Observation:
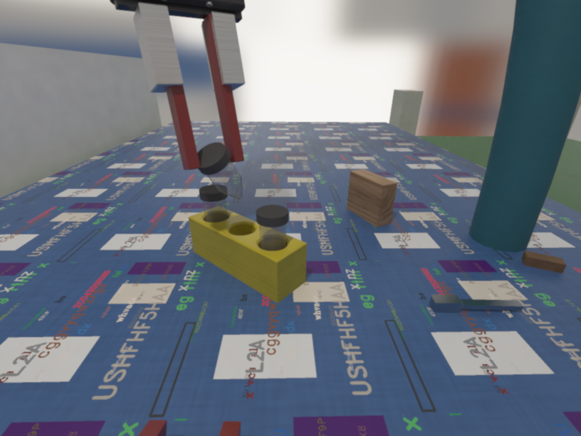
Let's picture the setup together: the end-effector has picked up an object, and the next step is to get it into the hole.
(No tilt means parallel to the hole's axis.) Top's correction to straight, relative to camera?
25.2° away from the camera.

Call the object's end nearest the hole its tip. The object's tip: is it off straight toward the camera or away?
Away, by 25.2°.

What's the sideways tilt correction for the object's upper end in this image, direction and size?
Right, 22.8°

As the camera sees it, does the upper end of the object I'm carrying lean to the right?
No
